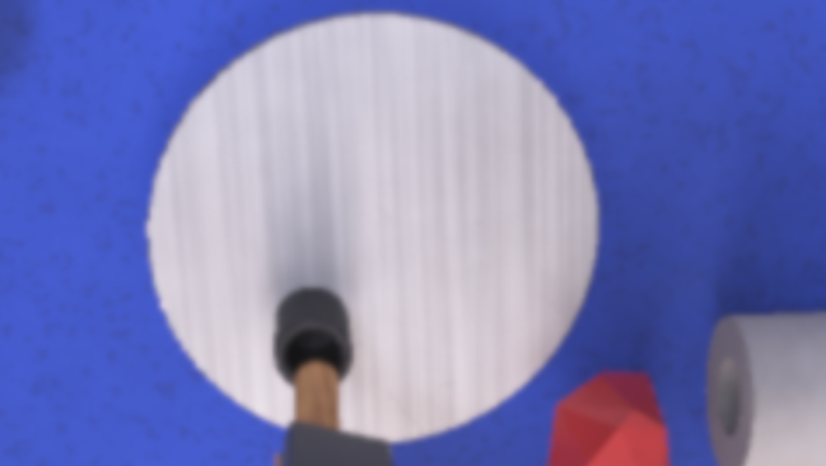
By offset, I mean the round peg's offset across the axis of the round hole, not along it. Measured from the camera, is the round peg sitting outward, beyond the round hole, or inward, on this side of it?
Inward
